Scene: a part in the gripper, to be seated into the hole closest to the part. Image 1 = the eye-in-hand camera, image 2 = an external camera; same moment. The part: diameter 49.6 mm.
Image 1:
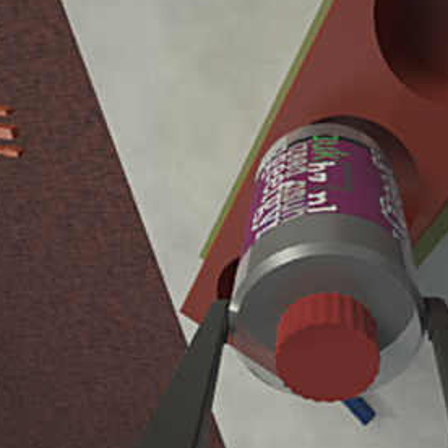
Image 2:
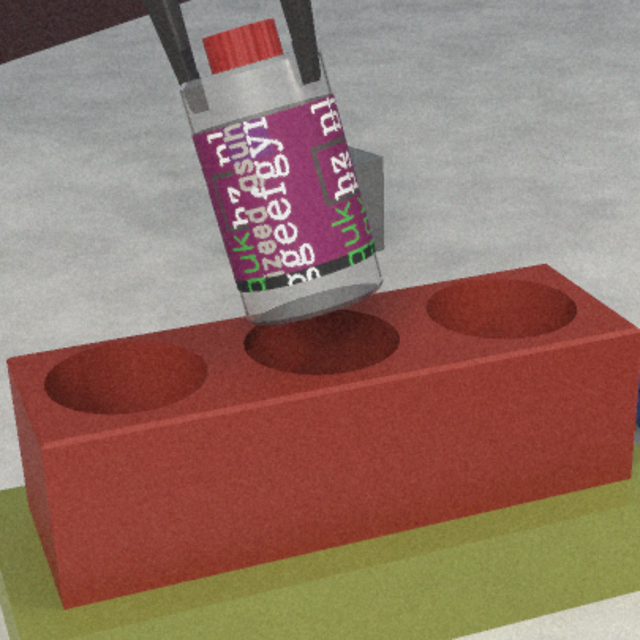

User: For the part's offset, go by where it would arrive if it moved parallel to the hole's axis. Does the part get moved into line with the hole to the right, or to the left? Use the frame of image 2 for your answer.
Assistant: right
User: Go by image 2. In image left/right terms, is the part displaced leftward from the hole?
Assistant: Yes
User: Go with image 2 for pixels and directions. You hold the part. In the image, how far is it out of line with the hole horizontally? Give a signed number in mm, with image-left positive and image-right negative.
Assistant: +1.3 mm
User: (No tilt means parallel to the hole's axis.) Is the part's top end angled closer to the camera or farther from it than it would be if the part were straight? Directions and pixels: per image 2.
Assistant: It's angled farther from the camera.
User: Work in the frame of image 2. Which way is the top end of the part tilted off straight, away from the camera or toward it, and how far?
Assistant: Away from the camera, 13 degrees
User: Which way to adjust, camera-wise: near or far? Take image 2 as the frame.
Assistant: Far.
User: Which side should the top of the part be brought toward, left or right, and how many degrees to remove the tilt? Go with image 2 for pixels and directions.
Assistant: Right, 14°
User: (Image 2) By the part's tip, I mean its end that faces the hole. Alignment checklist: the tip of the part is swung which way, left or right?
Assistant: right
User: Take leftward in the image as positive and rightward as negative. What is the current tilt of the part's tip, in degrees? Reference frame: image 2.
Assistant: -14°
